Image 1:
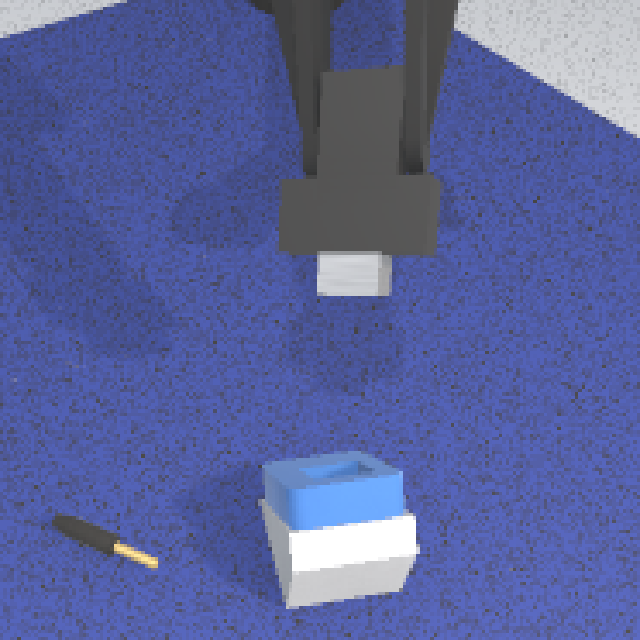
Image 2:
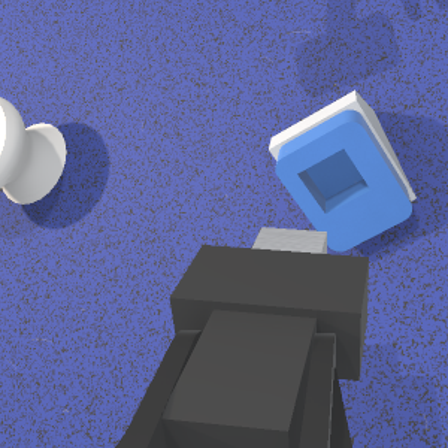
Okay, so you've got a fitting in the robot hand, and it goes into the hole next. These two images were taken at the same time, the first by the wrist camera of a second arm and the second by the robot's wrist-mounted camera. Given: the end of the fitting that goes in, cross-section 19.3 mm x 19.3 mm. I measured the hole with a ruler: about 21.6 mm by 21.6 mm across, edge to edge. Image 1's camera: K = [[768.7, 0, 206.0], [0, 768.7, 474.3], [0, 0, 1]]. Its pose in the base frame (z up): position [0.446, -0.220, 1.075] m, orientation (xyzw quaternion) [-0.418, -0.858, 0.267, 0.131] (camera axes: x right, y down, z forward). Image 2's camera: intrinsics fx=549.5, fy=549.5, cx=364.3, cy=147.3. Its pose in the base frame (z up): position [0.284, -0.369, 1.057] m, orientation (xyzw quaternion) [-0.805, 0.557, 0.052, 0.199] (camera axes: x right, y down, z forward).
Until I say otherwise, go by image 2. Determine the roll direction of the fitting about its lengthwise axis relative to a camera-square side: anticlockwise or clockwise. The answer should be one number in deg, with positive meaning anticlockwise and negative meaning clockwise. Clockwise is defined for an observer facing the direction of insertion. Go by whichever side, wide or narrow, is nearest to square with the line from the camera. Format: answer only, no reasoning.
17
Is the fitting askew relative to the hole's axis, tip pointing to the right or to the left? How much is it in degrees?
Right, 8°
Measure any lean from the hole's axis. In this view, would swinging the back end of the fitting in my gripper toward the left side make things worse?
Yes
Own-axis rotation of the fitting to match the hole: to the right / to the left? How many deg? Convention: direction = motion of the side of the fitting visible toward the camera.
Left, 31°
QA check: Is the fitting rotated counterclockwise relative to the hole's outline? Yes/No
No
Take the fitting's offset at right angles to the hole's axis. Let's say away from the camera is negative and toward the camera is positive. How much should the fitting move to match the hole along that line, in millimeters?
-5.0 mm
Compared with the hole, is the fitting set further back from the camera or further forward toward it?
Further forward
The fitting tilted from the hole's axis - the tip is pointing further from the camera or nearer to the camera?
Nearer
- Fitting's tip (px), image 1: (353, 295)
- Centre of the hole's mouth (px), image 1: (336, 470)
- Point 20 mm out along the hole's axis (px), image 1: (332, 413)
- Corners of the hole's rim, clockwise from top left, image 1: (299, 468), (357, 460), (376, 471), (314, 480)
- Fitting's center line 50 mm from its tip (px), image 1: (365, 128)
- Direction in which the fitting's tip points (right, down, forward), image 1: [-0.03, 0.97, 0.24]
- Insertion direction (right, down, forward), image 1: [0.12, 0.97, 0.20]
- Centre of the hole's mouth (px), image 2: (334, 182)
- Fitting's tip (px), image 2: (295, 255)
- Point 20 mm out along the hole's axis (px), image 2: (334, 206)
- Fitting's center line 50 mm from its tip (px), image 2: (248, 391)
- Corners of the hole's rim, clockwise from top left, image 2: (297, 174), (343, 148), (370, 190), (325, 214)
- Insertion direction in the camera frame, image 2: [-0.06, -0.40, 0.91]
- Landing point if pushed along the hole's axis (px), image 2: (304, 169)
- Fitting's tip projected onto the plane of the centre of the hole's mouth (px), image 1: (367, 472)
